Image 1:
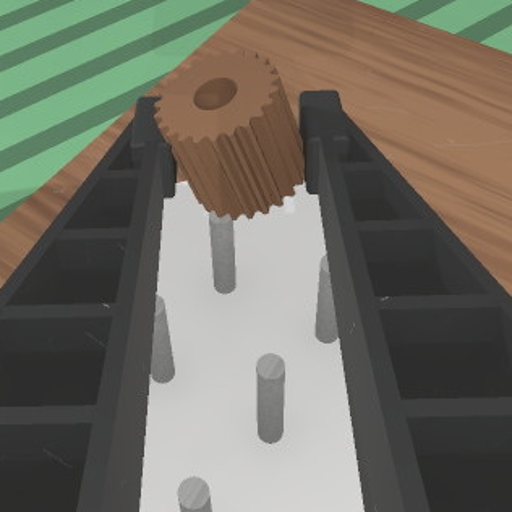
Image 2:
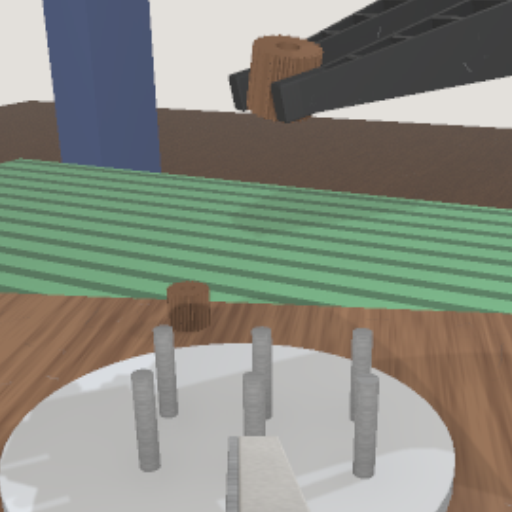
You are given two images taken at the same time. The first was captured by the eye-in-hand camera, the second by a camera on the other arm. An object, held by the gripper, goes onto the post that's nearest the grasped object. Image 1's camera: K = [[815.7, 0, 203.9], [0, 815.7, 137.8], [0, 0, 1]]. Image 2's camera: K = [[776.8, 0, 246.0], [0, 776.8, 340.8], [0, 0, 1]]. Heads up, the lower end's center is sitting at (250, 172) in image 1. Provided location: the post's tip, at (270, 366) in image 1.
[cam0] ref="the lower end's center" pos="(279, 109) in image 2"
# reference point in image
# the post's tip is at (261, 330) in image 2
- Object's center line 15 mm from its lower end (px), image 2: (285, 65)

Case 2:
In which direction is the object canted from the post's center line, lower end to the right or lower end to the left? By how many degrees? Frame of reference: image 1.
15.9° right

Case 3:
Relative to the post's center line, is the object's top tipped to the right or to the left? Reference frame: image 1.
Left
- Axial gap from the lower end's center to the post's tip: 84.0 mm
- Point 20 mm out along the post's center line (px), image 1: (271, 325)
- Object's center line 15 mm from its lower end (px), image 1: (226, 118)

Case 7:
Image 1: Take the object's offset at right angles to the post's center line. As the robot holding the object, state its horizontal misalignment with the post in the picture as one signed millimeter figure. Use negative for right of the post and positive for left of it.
+4.4 mm

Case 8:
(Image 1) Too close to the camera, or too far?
Too close.
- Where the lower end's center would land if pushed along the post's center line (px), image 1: (254, 387)
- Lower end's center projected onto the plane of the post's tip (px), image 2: (281, 331)
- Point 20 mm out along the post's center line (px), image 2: (260, 282)

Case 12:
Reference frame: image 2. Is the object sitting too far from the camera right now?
No

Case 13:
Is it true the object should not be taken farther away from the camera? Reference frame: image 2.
No
